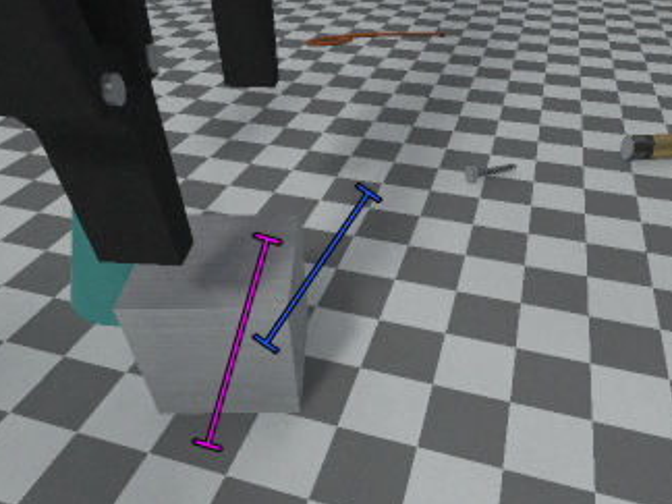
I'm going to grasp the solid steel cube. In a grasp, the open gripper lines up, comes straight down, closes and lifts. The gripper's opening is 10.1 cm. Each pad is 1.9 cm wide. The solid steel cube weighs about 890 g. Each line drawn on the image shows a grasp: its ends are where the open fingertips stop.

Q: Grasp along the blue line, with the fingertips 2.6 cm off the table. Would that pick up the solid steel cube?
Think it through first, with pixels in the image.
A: Open fingertips: (265, 343) and (368, 192)
Way in: a finger hits the solid steel cube at (286, 300).
Answer: No
